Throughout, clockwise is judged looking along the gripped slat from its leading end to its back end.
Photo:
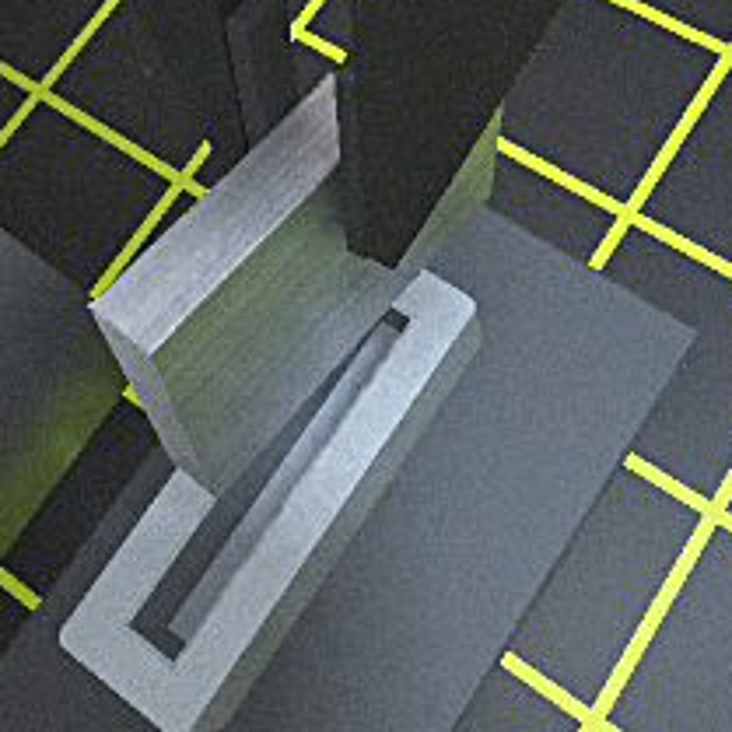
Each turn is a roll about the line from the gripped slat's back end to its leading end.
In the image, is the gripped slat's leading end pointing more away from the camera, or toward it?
Away

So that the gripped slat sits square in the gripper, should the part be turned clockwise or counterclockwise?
Clockwise

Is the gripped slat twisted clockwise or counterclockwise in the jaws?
Counterclockwise
